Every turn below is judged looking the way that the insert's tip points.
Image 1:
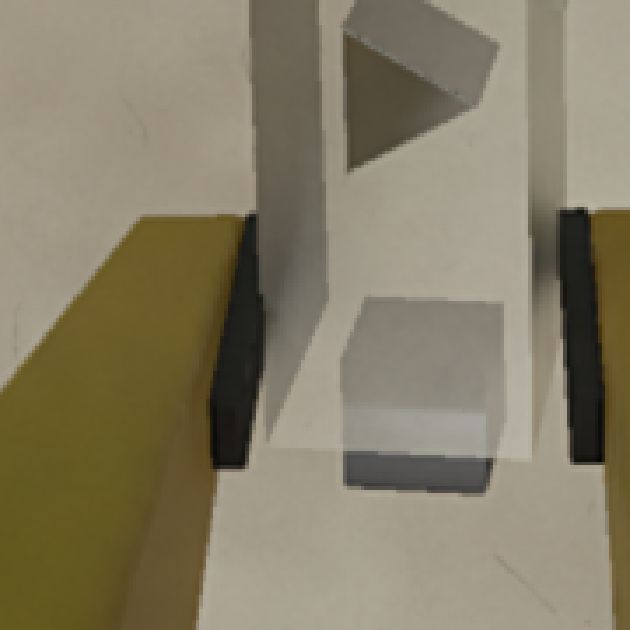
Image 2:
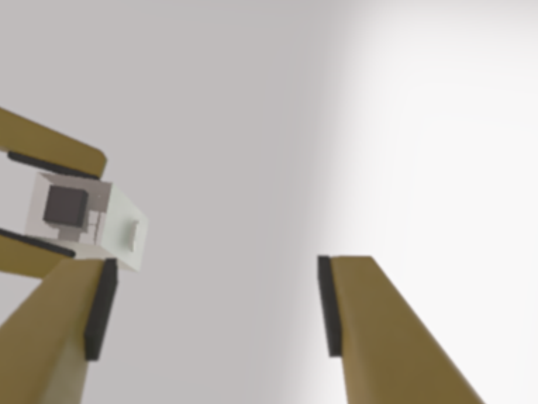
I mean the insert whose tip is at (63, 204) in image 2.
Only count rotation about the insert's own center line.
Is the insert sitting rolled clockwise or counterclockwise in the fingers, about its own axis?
Clockwise
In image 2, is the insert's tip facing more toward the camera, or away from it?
Toward
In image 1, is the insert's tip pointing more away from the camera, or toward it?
Away
